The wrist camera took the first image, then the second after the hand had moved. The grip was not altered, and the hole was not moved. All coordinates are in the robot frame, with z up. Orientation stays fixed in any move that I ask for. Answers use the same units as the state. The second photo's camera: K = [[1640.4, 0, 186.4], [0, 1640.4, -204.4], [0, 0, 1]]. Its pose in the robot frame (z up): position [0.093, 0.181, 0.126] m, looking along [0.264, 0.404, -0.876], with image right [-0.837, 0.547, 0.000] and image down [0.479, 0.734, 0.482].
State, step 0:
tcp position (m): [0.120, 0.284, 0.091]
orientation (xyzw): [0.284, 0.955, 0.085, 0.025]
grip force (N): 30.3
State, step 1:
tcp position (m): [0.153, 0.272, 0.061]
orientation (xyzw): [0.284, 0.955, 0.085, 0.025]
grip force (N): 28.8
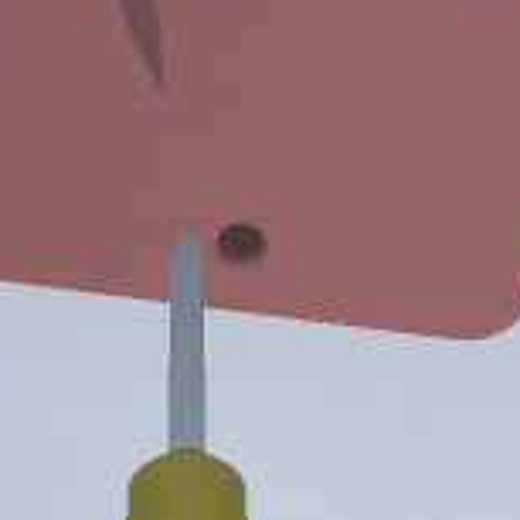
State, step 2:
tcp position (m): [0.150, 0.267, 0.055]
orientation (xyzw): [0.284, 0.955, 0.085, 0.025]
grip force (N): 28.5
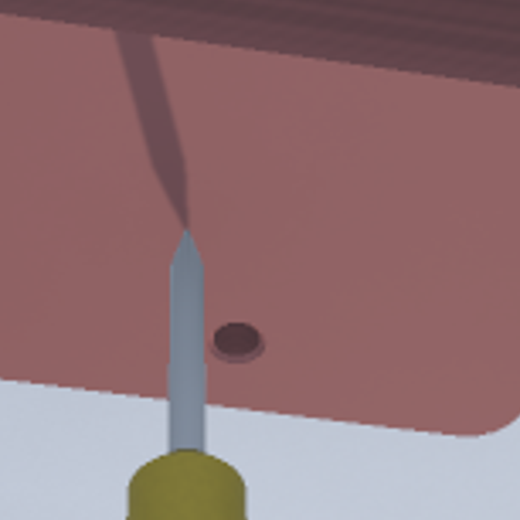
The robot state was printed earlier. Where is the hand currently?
[0.150, 0.267, 0.055]
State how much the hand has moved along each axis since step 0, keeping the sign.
[0.030, -0.017, -0.036]
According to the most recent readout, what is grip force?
28.5 N
